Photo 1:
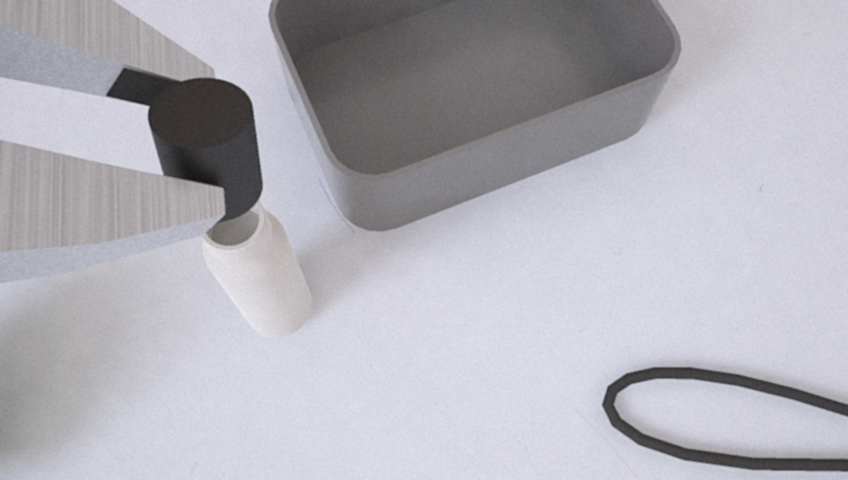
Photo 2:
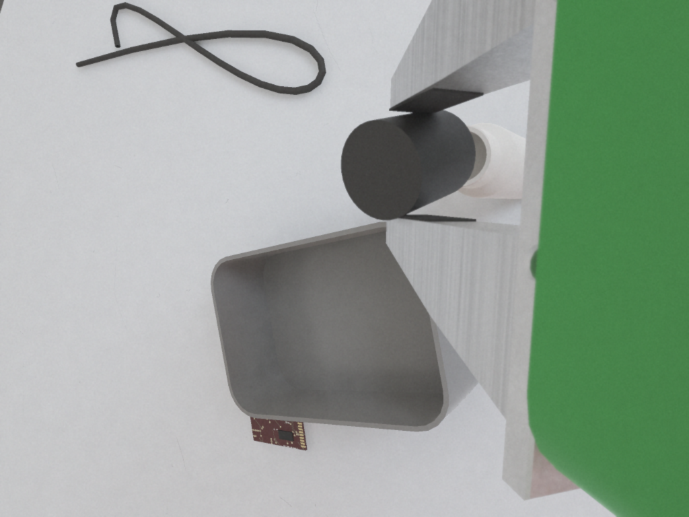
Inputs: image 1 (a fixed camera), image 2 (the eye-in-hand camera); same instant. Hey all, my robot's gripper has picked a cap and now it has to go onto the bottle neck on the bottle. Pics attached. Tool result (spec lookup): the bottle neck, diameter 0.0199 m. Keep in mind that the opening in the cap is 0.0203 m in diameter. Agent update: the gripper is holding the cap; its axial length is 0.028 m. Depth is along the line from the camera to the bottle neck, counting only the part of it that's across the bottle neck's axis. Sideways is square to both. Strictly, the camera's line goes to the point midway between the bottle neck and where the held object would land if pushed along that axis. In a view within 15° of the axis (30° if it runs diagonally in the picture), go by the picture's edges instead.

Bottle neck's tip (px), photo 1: [231, 220]
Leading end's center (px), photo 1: [216, 187]
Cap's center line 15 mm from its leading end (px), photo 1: [208, 148]
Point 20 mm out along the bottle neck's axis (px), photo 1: [214, 190]
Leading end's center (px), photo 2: [435, 153]
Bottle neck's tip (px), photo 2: [461, 156]
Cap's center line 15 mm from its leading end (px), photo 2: [407, 162]
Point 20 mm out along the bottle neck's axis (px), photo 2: [437, 150]
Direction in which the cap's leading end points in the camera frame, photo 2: [0.65, -0.32, 0.69]
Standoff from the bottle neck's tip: 0.0195 m
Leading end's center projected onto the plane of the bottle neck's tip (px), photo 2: [459, 159]
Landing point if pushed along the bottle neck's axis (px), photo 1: [232, 217]

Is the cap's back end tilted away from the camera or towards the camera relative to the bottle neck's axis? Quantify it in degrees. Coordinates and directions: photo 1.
10° away

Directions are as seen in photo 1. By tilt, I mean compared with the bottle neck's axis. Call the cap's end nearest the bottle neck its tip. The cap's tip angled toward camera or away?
toward

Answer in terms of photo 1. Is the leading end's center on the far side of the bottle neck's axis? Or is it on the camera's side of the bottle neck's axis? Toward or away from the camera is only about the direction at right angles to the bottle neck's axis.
Far side

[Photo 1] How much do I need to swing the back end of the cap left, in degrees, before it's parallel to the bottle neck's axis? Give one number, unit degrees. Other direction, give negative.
+11

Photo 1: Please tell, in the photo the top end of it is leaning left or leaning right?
right
